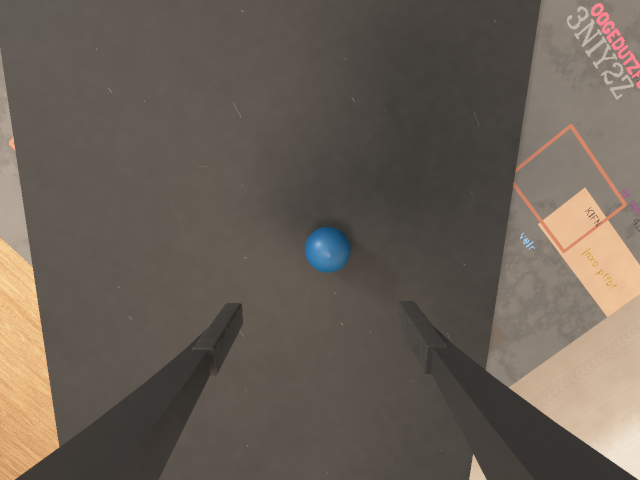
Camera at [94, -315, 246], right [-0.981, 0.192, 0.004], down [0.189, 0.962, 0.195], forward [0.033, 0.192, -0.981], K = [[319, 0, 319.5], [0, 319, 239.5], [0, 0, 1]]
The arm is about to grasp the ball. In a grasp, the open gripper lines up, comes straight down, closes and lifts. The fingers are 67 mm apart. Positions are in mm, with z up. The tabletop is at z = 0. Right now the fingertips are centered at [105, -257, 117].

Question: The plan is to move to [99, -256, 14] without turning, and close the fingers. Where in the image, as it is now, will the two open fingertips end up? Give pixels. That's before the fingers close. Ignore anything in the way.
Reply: [283, 255] and [372, 254]

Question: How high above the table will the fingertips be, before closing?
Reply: 14 mm

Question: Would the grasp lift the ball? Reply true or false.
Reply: true
